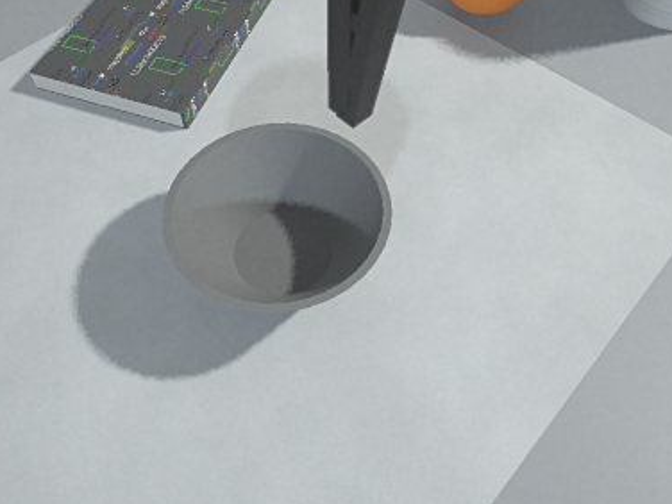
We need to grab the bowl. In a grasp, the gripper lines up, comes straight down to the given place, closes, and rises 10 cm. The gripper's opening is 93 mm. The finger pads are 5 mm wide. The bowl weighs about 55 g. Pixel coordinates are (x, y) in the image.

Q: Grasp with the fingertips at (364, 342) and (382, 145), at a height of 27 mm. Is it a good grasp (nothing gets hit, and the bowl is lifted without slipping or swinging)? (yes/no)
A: no
